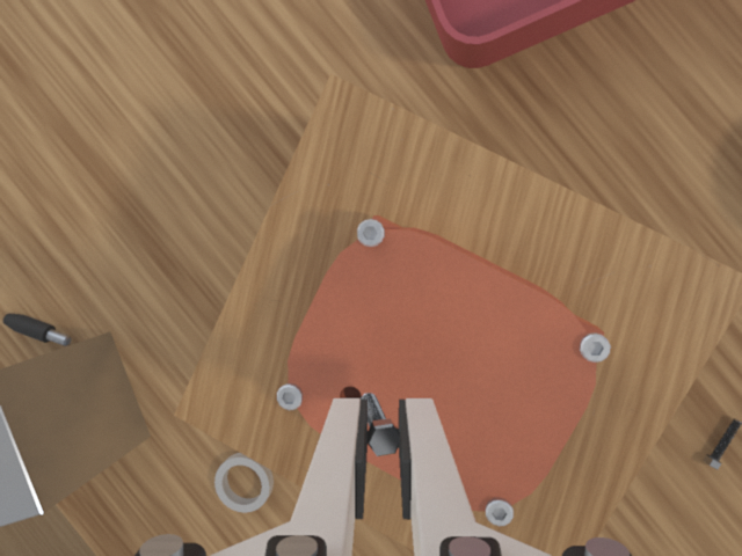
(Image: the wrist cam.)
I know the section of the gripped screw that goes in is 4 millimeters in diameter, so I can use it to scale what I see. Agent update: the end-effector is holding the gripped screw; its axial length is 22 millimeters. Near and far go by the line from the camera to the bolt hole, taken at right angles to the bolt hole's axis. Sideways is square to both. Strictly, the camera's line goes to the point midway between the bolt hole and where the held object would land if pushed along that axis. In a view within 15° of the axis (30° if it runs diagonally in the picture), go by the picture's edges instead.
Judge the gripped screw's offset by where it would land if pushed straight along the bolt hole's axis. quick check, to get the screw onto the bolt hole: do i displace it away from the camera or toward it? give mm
away from the camera, 4.2 mm
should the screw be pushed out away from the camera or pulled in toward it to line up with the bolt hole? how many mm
pushed out away from the camera, 4.2 mm
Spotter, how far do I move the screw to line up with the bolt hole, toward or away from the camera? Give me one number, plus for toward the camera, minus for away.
-4.2 mm
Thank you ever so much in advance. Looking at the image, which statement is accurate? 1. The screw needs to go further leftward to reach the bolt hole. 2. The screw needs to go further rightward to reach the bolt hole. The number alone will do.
1
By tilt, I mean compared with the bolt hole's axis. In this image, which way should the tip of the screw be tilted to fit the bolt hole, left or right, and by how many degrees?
Right, 17 degrees
